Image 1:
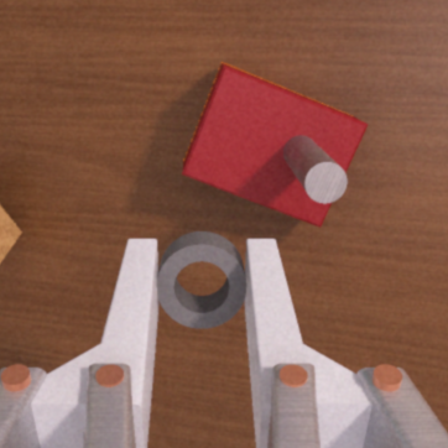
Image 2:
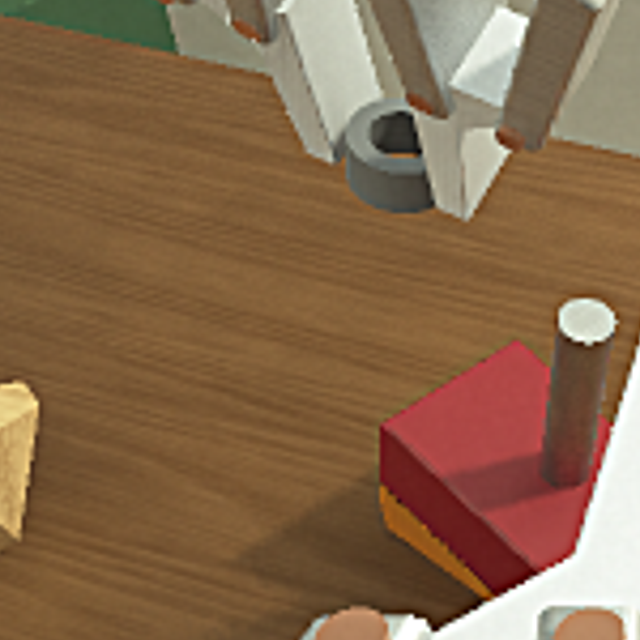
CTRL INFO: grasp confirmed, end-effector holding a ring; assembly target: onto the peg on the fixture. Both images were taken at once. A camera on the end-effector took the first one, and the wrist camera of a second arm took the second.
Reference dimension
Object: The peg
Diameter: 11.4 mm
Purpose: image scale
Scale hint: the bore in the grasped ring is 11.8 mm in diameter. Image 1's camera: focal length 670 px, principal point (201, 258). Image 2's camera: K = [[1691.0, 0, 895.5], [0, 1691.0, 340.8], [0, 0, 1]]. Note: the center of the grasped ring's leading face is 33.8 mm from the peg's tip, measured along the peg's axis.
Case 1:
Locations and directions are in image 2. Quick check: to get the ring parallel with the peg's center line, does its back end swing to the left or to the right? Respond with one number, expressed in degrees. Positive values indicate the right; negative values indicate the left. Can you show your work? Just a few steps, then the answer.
Leading end at (402, 175)
10 mm back along its center line: (403, 135)
If it were straight, that would be at (403, 135)
The difference has a component of 0.0 px to the right
At about 5.94 px/mm, that's 0.0 / 5.94 = 0.0 mm
Its back end leans asin(0.0 / 10) = 0° that way
Answer: 0
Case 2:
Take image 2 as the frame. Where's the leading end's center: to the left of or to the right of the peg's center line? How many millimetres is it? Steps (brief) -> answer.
Leading end at (402, 175), peg at (586, 320)
Gap along the axis ≈ 33.8 mm
Pushed straight on, it lands at (399, 298)
Its miss has a component of 188.3 px to the left
Scale that way ≈ 5.22 px/mm
Offset = 188.3 / 5.22 = 36.1 mm
Answer: left, 36.1 mm
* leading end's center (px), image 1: (201, 271)
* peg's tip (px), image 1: (326, 182)
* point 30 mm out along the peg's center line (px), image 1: (349, 210)
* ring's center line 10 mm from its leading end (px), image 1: (201, 287)
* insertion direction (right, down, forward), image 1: [0.00, -0.32, 0.95]
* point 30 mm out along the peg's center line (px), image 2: (602, 216)
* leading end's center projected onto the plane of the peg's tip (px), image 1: (201, 230)
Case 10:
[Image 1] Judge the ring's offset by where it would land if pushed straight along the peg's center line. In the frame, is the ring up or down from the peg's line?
It's down from the line in the frame.
